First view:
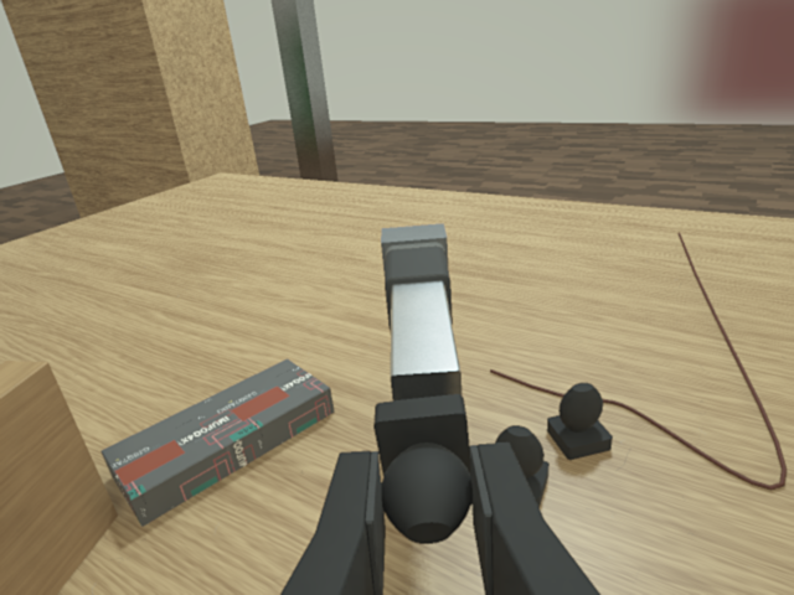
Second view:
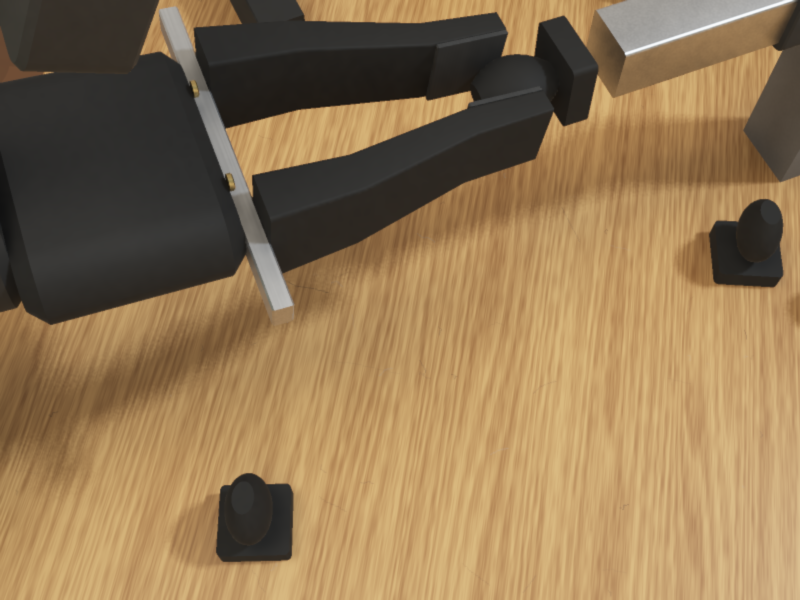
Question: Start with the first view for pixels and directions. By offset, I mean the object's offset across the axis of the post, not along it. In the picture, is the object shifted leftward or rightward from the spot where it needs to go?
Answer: It's shifted leftward.

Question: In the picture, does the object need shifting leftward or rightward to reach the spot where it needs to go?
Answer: It needs shifting rightward.

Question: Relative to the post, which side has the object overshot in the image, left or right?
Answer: Left

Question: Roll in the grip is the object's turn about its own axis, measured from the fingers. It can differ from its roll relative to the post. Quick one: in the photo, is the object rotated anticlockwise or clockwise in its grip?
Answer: It's rotated anticlockwise in its grip.

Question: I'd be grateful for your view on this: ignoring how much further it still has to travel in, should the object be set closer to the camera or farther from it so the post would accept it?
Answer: closer

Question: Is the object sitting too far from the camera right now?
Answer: Yes

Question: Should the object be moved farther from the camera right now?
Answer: No

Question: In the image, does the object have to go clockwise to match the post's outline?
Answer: Yes.
